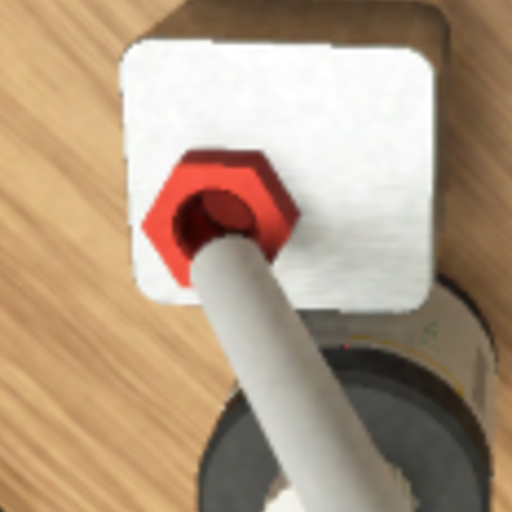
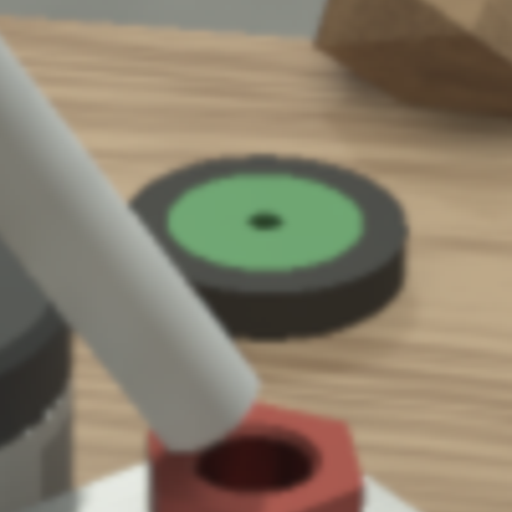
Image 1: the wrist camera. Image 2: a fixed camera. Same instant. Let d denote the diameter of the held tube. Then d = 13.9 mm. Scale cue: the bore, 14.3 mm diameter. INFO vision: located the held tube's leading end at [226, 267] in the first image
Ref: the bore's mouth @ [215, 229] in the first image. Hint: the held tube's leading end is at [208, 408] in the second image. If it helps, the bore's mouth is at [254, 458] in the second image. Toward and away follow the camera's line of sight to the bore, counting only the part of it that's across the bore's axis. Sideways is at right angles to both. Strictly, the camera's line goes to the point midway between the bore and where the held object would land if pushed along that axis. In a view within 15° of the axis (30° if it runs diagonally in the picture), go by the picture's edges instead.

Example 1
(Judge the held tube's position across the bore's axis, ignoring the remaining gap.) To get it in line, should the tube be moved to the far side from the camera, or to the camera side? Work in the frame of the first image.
To the camera side, 3 mm.
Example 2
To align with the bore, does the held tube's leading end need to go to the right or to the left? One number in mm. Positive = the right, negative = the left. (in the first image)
-5
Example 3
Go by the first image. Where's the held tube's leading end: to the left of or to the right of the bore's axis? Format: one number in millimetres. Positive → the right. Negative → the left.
5
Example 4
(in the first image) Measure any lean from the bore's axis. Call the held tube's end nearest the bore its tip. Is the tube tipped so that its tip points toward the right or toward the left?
Its tip points toward the left.
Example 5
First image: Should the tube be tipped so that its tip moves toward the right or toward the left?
Its tip should move toward the right.
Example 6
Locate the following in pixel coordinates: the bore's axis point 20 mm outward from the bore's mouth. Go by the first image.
[189, 270]
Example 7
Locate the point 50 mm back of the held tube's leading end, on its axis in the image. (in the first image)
[323, 448]
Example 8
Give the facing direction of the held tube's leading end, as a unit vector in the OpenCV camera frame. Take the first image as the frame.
[-0.45, -0.53, 0.72]
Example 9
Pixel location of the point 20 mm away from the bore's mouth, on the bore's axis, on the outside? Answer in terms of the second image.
[257, 315]
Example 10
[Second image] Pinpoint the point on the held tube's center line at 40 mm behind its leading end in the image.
[28, 175]
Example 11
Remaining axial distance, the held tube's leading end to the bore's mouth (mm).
5 mm
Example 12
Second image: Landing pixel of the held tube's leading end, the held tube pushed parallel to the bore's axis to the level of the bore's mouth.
[207, 447]
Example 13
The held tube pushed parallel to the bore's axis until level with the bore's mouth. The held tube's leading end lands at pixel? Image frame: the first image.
[232, 256]
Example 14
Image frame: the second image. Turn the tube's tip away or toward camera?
toward
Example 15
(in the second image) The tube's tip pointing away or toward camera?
away
